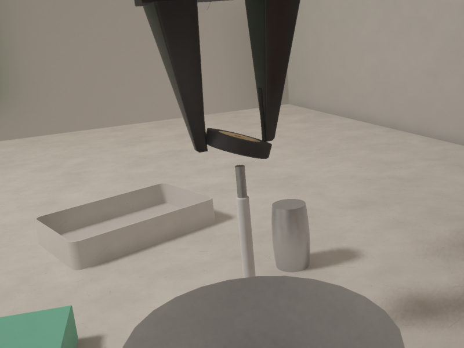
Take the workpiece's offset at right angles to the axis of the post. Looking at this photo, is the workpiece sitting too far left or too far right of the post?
It's sitting too far left.

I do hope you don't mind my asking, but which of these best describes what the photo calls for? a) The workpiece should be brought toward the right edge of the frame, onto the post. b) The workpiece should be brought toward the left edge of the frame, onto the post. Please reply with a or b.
a

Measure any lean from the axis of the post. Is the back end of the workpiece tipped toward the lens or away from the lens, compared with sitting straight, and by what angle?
Away from the lens, 5°

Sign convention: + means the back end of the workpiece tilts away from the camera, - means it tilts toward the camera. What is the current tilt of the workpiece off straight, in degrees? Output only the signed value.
+5

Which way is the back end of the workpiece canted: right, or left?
It's canted right.

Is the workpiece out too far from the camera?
Yes

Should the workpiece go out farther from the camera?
No

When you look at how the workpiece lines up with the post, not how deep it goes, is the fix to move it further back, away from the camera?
No
